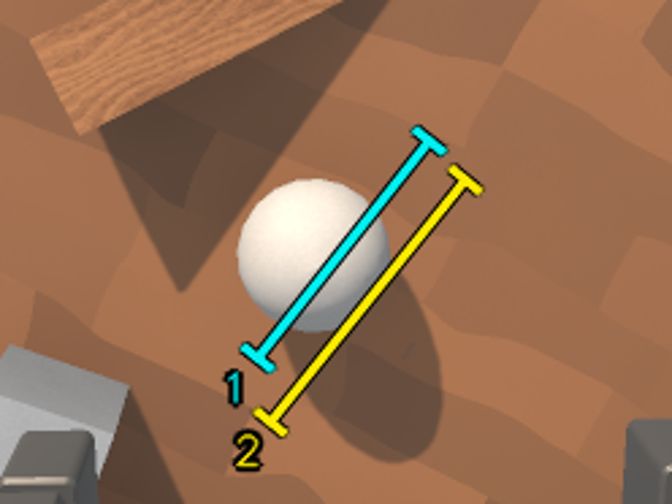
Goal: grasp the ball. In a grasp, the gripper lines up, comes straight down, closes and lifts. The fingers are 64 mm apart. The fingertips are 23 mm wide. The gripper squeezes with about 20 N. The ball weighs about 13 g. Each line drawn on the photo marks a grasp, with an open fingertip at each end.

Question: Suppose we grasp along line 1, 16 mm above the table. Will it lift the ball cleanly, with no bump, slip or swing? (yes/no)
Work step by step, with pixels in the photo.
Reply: Open fingertips: [257, 358] and [429, 140]
Way in: clear.
The fingers overlap it by 19 mm from their tips.
Width at the pads: 34 mm
Once gripped, the pads press on it head-on.
Weight: about 13 g
Center of mass: [313, 255], 5 mm horizontally from the middle of where it's gripped
The pads can hold that.
Answer: yes
